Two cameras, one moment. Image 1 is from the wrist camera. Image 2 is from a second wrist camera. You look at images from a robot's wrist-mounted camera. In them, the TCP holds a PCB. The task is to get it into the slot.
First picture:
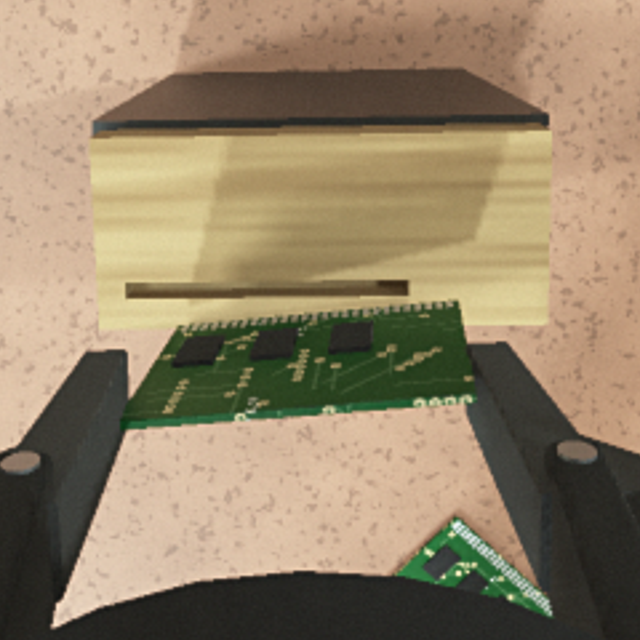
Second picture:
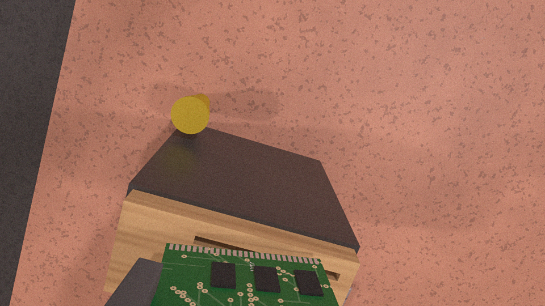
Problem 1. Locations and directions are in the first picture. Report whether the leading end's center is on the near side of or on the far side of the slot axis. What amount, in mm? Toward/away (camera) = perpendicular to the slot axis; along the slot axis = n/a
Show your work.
The first picture: leading end at [316, 316], slot at [267, 289]
The second picture: leading end at [245, 252], slot at [268, 259]
Let g be the gap along the axis, d the offset away from the first picture's camera, and s the offset to the right in the first picture
s ≈ 10.2 mm
In the first picture it looks 3.7 mm out along the axis: 0.32 g + 0.94 d - 0.08 s = 3.7
In the second picture it looks -2.5 mm out along the axis: 0.54 g - 0.77 d - 0.35 s = -2.5
Solving: g = 5.9 mm, d = 2.8 mm
Final answer: Far side, 2.8 mm
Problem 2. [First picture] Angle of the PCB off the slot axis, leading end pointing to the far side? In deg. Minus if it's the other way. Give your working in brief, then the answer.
If it were straight, the PCB would be seen about 20° from end-on
It's seen about 21° from end-on
Its back end leans 21 - 20 = 1° to the far side, so its leading end points to the near side
Final answer: -1
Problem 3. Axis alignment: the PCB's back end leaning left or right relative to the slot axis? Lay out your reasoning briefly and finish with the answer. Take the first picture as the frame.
Leading end at [316, 316]
30 mm back along its center line: [299, 380]
If it were straight, that would be at [316, 380]
The difference has a component of 16.5 px left
At about 6.07 px/mm, that's 16.5 / 6.07 = 2.7 mm
Its back end leans asin(2.7 / 30) = 5° that way, so its leading end points right
Final answer: Left
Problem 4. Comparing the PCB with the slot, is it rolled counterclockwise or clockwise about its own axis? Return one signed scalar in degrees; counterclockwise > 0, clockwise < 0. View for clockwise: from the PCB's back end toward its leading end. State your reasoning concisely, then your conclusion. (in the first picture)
Across its leading end, its midline runs from [182, 328] to [455, 303]
Matched to the slot, that would run from [181, 313] to [455, 319]
So it's rolled about 7° counterclockwise
Final answer: +7
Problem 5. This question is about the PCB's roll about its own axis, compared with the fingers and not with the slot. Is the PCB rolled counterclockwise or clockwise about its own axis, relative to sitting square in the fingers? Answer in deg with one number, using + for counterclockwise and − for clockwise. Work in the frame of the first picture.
+7
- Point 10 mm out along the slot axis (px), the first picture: [264, 306]
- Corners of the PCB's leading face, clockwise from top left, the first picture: [182, 324], [454, 299], [455, 307], [183, 332]
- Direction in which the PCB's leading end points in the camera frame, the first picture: [0.11, -0.16, 0.98]
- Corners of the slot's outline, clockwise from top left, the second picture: [195, 235], [340, 273], [337, 281], [192, 243]
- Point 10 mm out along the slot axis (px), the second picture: [268, 274]
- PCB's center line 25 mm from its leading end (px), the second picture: [249, 299]
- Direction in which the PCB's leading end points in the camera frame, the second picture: [-0.11, -0.32, 0.94]
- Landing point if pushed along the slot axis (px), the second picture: [245, 244]
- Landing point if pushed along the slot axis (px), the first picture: [316, 306]
